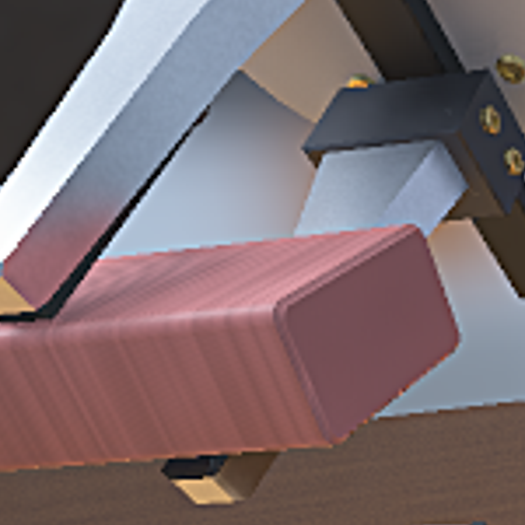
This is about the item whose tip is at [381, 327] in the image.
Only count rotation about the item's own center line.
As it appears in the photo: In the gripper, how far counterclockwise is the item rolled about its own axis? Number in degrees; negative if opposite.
-23
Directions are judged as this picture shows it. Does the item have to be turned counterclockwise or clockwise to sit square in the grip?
Counterclockwise
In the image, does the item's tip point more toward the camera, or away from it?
Toward
